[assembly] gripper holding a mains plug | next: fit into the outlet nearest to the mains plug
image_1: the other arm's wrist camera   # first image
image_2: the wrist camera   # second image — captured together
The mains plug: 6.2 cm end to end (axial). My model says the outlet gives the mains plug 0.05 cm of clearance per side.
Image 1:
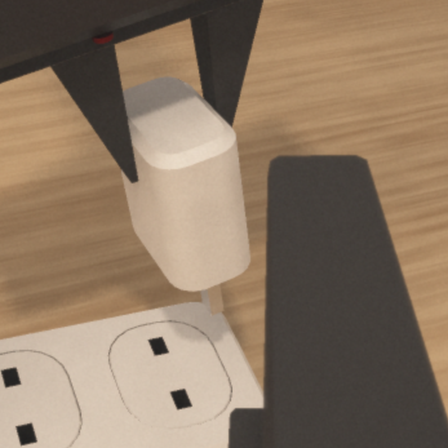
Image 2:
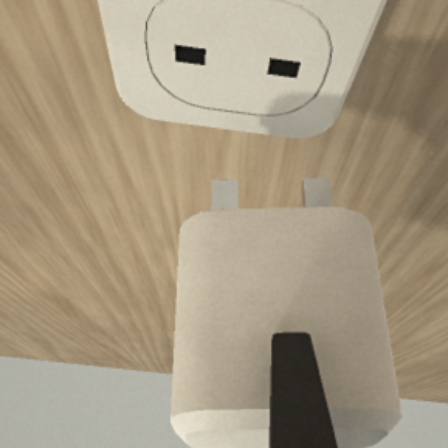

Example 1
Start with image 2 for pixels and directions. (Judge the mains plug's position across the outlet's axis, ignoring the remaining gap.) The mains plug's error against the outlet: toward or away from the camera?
Away
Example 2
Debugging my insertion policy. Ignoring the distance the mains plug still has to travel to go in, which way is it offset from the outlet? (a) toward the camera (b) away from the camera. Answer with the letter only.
b
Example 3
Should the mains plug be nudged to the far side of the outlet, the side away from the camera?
No
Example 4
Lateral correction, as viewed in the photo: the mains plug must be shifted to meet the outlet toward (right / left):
Left
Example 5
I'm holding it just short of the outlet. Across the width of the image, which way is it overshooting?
To the right.
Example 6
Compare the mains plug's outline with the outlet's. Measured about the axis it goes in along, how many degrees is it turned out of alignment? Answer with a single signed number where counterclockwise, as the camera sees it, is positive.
+5 degrees
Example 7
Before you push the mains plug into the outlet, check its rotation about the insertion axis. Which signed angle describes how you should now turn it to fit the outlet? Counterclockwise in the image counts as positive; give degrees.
-5°
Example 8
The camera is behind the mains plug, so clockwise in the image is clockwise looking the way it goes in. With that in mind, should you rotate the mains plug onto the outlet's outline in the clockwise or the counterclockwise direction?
Rotate it in the clockwise direction.
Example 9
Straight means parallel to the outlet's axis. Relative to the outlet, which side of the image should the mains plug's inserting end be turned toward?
Right
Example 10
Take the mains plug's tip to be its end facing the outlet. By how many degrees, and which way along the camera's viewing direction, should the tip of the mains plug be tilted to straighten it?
10° toward the camera
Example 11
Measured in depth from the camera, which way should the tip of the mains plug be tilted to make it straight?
Toward the camera
